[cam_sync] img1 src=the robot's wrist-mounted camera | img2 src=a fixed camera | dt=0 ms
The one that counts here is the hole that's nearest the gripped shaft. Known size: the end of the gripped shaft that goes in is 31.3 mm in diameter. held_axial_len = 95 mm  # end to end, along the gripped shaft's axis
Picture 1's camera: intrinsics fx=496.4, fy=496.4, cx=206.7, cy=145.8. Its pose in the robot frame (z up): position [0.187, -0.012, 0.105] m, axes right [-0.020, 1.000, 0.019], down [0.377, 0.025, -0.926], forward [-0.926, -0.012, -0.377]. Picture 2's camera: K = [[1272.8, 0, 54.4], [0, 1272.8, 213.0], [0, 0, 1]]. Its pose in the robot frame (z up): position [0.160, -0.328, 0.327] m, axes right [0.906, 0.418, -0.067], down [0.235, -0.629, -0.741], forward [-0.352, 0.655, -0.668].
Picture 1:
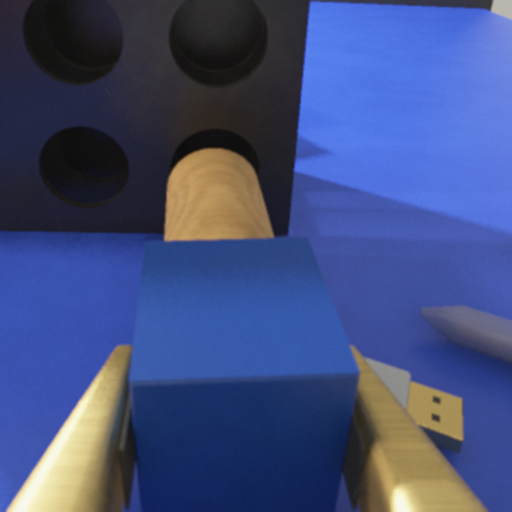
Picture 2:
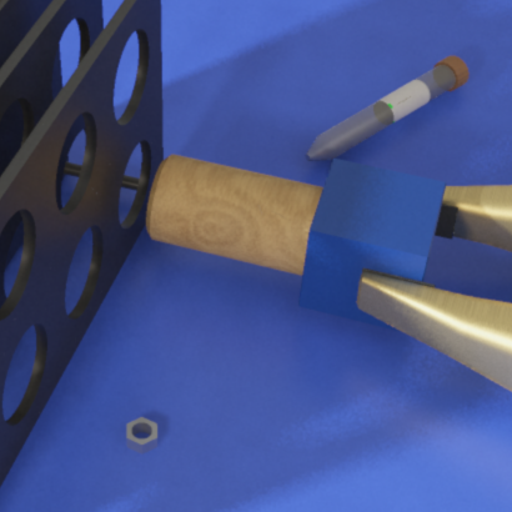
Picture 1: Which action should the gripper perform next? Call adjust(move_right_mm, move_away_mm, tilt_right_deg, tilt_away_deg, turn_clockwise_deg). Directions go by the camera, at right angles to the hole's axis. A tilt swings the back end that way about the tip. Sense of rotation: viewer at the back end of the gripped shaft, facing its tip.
adjust(1.0, -2.0, -2, -3, 0)
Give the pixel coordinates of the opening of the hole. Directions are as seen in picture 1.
[214, 170]
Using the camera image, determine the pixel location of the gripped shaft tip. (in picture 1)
[212, 186]
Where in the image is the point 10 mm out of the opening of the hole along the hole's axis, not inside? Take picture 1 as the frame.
[215, 183]
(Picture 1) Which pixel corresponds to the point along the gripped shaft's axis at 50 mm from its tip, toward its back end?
[223, 282]
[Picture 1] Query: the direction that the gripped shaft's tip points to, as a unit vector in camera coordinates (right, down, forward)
[-0.04, -0.42, 0.91]
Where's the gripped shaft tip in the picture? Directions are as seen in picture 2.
[158, 195]
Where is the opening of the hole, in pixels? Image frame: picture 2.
[135, 184]
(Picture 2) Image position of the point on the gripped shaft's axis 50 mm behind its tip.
[296, 227]
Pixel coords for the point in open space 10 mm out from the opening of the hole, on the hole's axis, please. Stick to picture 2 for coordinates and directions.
[161, 190]
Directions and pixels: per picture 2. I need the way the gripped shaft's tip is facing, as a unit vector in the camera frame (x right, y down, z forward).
[-0.93, -0.22, 0.28]
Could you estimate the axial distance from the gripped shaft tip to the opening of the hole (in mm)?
8.9 mm
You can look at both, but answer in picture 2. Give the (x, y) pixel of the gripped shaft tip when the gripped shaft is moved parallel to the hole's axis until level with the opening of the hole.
[134, 190]
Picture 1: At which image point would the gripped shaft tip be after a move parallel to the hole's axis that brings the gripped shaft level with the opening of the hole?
[212, 175]
